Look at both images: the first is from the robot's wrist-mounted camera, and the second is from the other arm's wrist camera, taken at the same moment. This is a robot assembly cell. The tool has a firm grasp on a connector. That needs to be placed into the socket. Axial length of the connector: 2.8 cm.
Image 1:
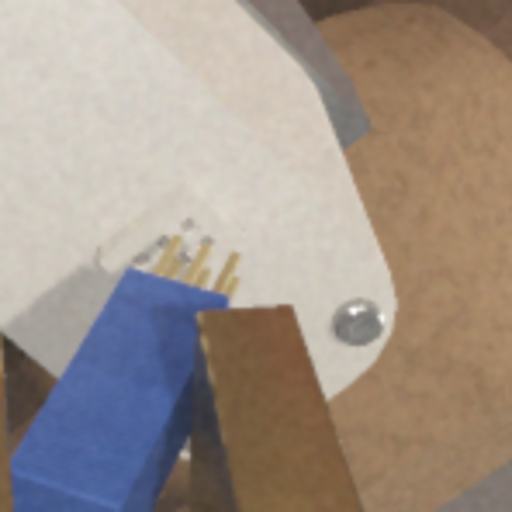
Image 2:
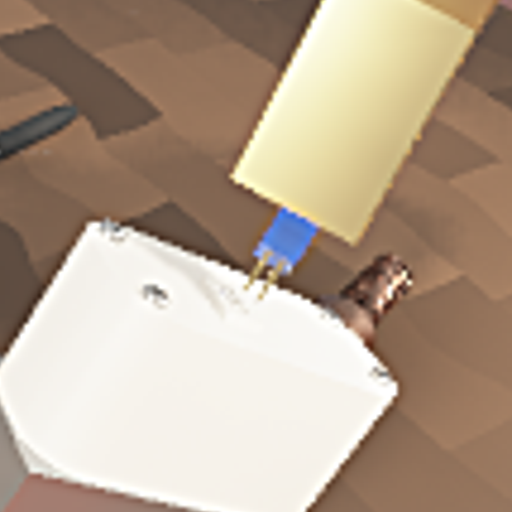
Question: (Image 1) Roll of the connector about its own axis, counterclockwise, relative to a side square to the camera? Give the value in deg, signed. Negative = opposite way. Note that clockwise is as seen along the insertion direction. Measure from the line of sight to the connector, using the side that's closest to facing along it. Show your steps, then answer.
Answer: Across its tip, its midline runs from [173, 250] to [240, 269]
Square to the camera, that would run from [176, 240] to [238, 278]
So it's rolled about 21° counterclockwise
Final answer: 21
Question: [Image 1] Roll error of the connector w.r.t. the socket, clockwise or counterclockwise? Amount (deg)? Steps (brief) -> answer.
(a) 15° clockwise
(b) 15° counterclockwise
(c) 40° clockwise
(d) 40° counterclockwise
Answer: Across its tip, its midline runs from [173, 250] to [240, 269]
Matched to the socket, that would run from [181, 270] to [233, 248]
So it's rolled about 40° clockwise
Final answer: c
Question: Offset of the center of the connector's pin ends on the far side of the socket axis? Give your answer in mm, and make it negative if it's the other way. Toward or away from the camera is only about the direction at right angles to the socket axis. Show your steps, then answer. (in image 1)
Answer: Image 1: tip at [206, 259], socket at [174, 252]
Image 2: tip at [253, 293], socket at [233, 300]
Let g be the gap along the axis, d the offset away from image 1's camera, and s the offset to the right in image 1
s ≈ 2.5 mm
In image 1 it looks 1.1 mm out along the axis: 0.64 g + 0.77 d - 0.01 s = 1.1
In image 2 it looks 2.6 mm out along the axis: 0.96 g - 0.07 d - 0.28 s = 2.6
Solving: g = 3.3 mm, d = -1.3 mm
Final answer: -1.3
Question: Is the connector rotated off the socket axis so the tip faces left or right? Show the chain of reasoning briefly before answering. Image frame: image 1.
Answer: Tip at [206, 259]
20 mm back along its center line: [111, 432]
If it were straight, that would be at [252, 440]
The difference has a component of 136.1 px left
At about 13.86 px/mm, that's 136.1 / 13.86 = 9.8 mm
Its back end leans asin(9.8 / 20) = 29° that way, so its tip points right
Final answer: right
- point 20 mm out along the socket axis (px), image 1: [213, 427]
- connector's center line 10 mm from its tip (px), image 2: [286, 239]
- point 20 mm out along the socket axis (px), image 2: [306, 194]
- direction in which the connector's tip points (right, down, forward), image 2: [-0.53, 0.83, -0.20]
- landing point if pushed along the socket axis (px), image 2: [240, 310]
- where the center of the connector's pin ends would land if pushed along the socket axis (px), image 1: [200, 233]
